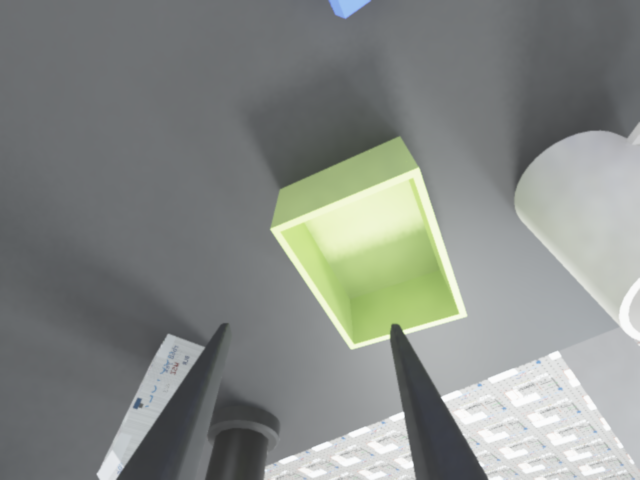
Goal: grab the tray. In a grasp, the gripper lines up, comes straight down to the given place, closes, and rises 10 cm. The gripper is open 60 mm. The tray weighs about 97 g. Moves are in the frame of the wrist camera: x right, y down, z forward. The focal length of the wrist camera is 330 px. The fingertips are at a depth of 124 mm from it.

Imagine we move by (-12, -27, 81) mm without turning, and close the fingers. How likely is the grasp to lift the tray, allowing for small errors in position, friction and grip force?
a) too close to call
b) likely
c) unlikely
a
